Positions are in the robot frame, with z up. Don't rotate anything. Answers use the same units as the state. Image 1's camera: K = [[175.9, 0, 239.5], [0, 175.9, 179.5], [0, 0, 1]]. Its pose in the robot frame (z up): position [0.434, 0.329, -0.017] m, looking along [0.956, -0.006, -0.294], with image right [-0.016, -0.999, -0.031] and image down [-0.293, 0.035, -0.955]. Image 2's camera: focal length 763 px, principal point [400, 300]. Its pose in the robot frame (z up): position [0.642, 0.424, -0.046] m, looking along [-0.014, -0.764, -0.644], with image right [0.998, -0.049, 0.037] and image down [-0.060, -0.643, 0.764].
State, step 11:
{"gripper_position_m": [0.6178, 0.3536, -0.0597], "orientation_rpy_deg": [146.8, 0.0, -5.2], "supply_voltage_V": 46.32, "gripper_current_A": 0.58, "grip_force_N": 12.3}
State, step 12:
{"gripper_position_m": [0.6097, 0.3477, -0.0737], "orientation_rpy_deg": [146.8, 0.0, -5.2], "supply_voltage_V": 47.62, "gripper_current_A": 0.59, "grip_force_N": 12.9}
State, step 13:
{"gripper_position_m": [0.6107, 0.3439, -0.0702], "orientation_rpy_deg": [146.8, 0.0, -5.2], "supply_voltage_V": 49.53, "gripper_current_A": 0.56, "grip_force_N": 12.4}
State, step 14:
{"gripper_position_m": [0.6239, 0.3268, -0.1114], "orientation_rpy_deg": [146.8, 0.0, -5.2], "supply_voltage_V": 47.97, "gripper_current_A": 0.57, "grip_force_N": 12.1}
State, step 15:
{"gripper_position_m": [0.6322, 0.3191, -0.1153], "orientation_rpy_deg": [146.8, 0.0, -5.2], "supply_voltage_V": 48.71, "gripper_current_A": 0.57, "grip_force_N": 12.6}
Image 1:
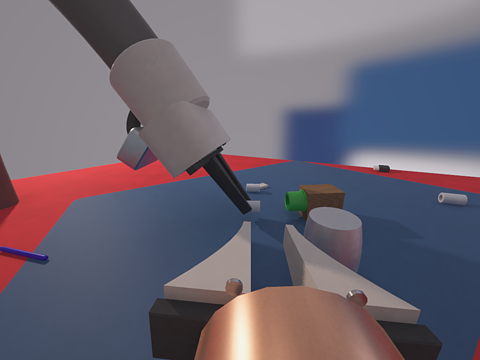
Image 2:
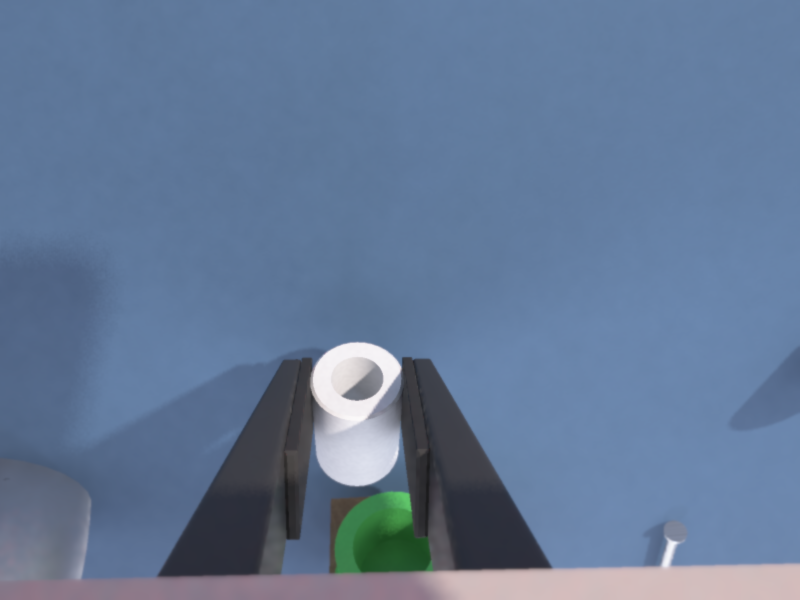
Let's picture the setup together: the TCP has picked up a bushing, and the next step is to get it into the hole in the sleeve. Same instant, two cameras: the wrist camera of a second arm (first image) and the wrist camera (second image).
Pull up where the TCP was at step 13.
[0.6107, 0.3439, -0.0702]

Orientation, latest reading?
[146.8, 0.0, -5.2]
